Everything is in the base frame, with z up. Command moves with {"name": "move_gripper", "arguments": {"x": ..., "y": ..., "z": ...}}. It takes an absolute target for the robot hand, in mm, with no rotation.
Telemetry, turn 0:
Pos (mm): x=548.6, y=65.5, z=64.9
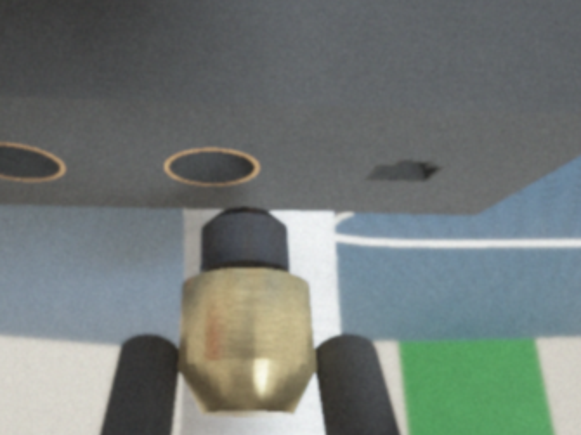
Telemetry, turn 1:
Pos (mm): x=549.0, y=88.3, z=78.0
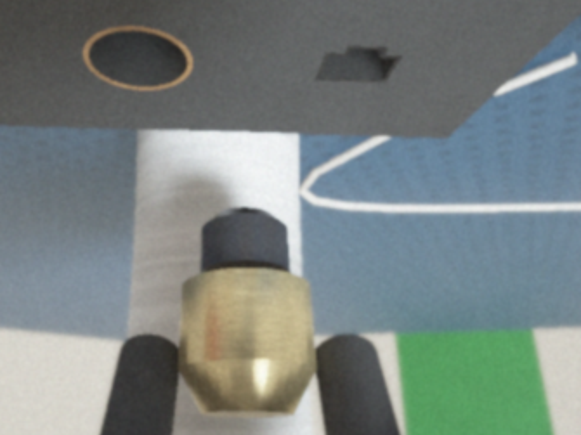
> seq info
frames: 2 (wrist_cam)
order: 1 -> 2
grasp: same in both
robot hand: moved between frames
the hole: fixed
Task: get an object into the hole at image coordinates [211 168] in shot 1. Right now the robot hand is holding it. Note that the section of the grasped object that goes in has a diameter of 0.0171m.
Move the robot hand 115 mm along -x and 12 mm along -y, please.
{"name": "move_gripper", "arguments": {"x": 434.0, "y": 76.3, "z": 78.0}}
